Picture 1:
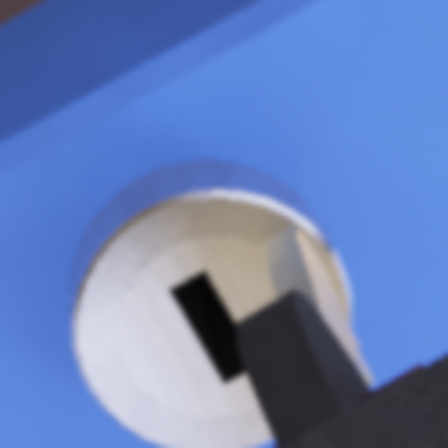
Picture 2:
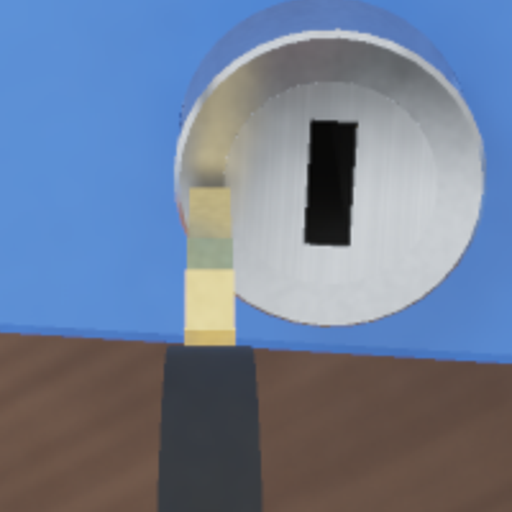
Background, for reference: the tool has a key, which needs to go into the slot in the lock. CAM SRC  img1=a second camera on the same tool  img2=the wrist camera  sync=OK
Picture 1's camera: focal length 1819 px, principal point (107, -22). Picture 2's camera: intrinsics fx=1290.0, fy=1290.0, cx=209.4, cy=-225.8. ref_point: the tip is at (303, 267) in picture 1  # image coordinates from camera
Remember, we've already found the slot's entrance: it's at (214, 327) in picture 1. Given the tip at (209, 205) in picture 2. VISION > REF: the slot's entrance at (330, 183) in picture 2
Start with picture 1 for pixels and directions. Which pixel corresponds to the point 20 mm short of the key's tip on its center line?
(336, 375)
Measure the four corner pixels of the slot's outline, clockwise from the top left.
(167, 288), (205, 268), (261, 365), (223, 385)
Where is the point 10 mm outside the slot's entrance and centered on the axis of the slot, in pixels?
(230, 384)
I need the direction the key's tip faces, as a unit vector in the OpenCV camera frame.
[0.00, -0.18, 0.98]
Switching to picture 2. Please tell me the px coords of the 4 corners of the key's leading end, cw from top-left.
(189, 188), (230, 188), (229, 223), (189, 223)
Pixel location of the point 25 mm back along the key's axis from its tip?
(209, 469)
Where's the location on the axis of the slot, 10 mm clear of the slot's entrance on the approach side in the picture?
(340, 257)
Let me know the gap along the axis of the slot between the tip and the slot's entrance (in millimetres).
1.4 mm
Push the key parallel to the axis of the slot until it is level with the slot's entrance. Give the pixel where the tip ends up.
(210, 196)
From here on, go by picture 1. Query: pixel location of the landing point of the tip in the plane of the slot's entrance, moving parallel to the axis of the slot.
(300, 260)
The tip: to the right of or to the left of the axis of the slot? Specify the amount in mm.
right, 7.7 mm
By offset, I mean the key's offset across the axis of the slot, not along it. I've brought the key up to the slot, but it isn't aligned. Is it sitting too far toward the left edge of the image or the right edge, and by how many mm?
The right edge, 7.7 mm
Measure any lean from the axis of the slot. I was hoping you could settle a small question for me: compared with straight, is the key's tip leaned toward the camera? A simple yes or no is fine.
No
